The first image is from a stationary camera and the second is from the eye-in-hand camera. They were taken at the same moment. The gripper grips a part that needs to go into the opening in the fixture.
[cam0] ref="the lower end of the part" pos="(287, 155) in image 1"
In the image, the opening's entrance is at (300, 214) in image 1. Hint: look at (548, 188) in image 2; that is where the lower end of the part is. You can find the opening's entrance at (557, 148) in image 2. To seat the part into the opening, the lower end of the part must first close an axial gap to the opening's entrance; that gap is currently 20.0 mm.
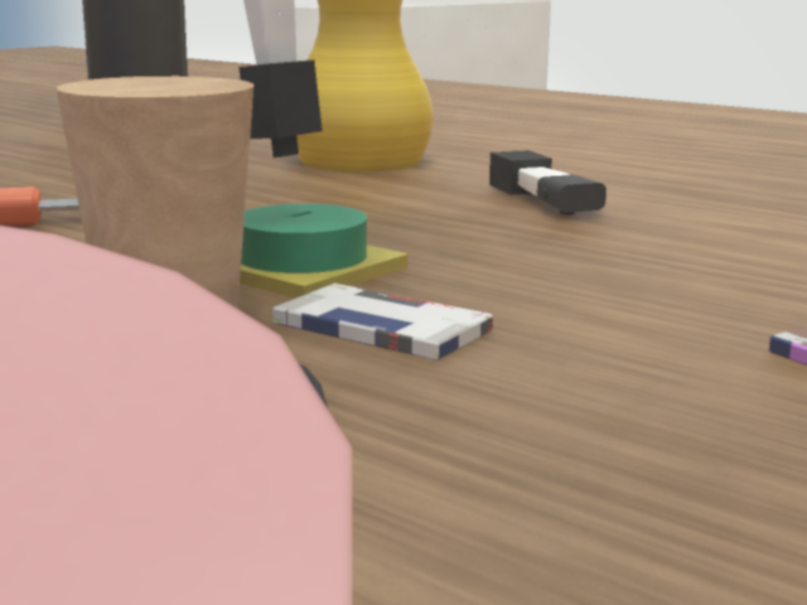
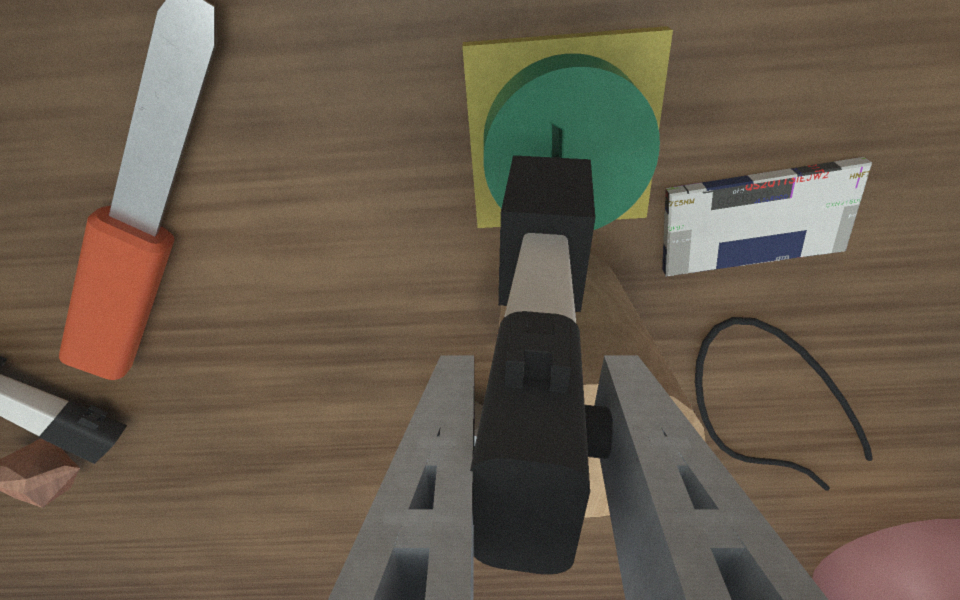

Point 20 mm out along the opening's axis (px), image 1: (299, 157)
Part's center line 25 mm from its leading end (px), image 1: (279, 82)
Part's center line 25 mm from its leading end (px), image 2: (544, 246)
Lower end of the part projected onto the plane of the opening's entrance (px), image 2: (540, 154)
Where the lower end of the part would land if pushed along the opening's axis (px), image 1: (289, 213)
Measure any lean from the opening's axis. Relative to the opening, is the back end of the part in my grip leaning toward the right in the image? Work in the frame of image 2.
No
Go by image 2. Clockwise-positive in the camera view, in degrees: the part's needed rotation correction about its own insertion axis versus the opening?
-4°
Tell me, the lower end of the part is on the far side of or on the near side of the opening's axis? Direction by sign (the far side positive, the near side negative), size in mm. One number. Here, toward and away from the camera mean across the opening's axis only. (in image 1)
2.1
